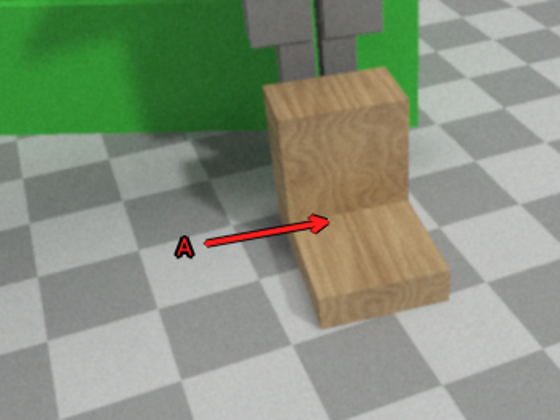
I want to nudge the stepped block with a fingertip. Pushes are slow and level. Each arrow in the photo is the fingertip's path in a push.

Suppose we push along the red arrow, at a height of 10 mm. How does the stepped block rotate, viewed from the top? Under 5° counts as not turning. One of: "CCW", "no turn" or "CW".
no turn
